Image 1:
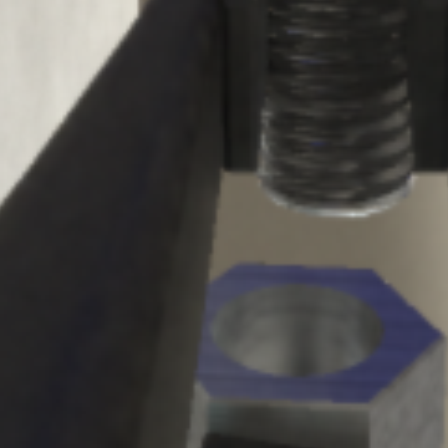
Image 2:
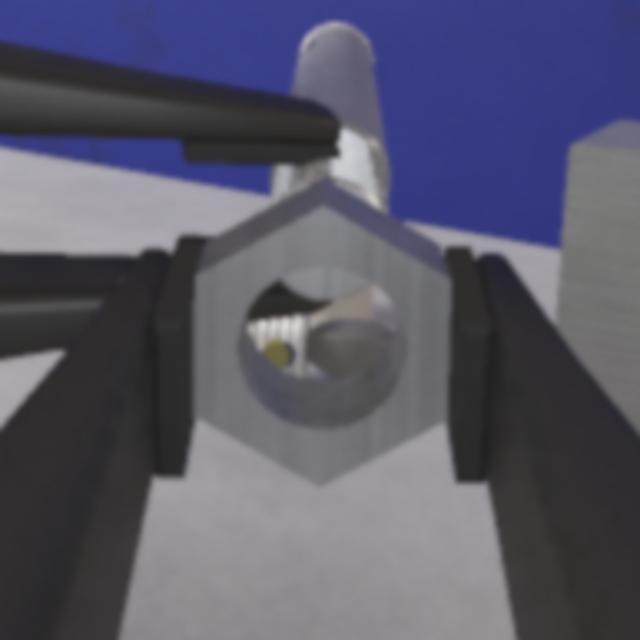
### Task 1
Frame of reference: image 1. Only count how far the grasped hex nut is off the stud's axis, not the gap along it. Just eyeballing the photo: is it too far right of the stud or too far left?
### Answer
It's too far left.
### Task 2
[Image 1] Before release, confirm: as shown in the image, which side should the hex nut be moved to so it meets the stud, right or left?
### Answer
Right
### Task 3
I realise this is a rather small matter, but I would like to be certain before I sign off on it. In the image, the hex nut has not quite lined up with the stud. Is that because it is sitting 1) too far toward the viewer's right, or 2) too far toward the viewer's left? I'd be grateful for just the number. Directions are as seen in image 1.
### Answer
2
